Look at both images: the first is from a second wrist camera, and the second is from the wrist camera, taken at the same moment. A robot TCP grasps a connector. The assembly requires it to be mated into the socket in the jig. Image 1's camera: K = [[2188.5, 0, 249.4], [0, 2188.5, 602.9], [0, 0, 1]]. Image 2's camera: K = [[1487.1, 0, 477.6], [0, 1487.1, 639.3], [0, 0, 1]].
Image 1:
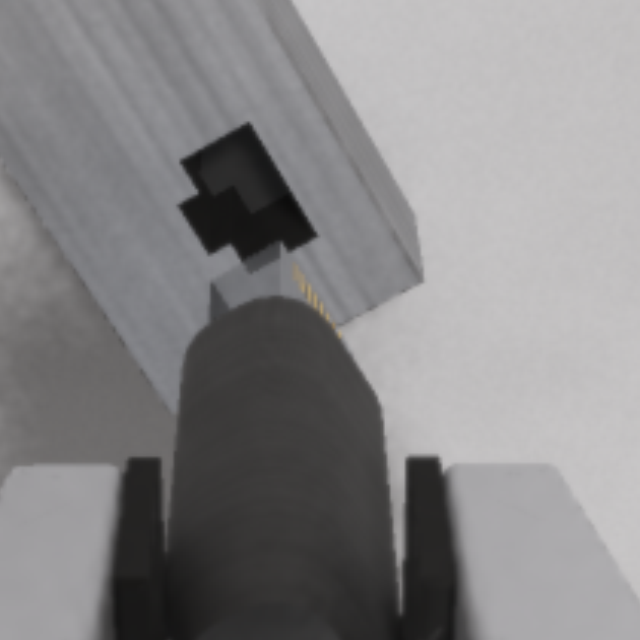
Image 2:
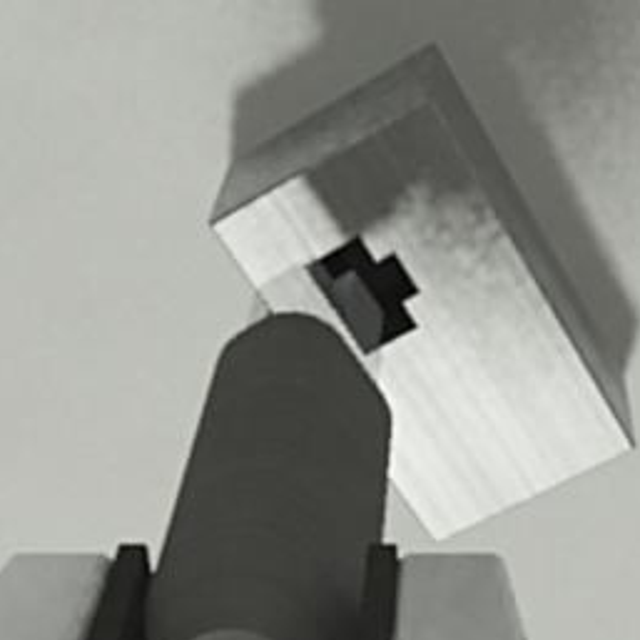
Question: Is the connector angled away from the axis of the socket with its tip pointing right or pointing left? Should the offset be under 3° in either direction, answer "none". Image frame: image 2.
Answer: none
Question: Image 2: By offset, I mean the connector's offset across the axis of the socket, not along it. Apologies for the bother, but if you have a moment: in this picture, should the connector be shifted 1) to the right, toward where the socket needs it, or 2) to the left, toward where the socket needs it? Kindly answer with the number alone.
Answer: 1
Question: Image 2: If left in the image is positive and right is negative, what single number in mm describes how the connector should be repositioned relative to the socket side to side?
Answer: -4 mm
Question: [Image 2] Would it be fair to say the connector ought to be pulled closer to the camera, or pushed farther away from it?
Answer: pushed
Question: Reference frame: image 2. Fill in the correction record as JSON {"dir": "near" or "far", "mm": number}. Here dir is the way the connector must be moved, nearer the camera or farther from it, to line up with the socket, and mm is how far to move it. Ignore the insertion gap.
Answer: {"dir": "far", "mm": 4}
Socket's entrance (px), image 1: [249, 199]
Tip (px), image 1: [282, 315]
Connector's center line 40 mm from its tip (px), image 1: [284, 555]
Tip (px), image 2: [320, 318]
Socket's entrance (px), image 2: [362, 297]
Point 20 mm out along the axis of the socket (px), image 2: [349, 389]
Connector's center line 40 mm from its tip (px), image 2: [275, 558]
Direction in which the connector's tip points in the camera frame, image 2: [0.00, -0.62, 0.79]
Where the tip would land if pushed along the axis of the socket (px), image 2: [332, 255]
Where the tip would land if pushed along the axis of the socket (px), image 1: [282, 249]
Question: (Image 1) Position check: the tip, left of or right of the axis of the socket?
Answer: Right
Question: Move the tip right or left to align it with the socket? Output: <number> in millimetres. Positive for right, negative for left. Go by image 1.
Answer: -3
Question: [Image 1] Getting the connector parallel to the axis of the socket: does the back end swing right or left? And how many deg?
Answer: 0°
